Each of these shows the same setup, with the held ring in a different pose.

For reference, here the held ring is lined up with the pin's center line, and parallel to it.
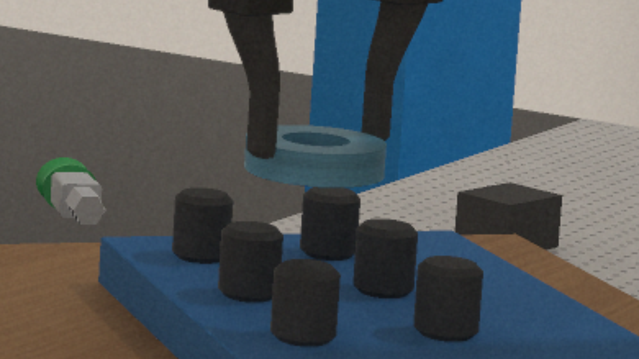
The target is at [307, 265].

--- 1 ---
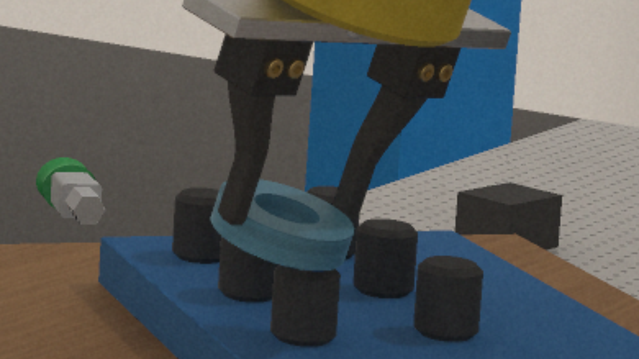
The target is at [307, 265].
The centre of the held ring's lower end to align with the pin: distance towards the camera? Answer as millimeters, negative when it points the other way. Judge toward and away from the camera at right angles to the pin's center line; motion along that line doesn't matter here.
-3.6
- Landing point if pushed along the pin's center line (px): [275, 266]
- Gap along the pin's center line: 8.0 mm

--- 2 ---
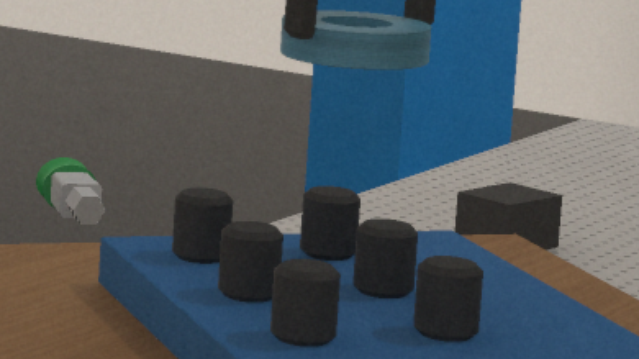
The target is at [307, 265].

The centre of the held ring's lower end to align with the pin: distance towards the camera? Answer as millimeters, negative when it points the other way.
-29.5
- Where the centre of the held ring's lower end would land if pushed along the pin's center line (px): [337, 295]
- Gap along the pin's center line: 65.7 mm

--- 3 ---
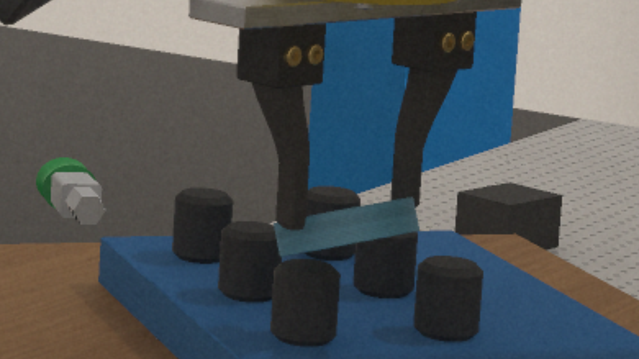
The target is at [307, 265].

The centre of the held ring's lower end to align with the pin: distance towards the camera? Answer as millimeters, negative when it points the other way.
-10.0
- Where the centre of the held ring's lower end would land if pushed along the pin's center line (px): [347, 278]
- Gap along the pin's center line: 9.8 mm

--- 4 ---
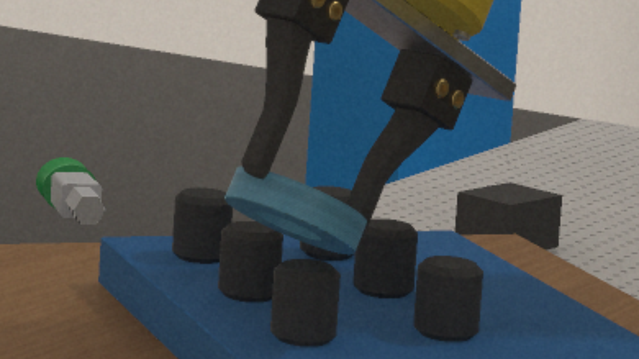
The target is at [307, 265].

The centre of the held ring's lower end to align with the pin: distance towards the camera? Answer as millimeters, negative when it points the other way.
-6.0
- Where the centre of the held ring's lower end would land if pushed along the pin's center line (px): [286, 269]
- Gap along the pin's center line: 12.5 mm
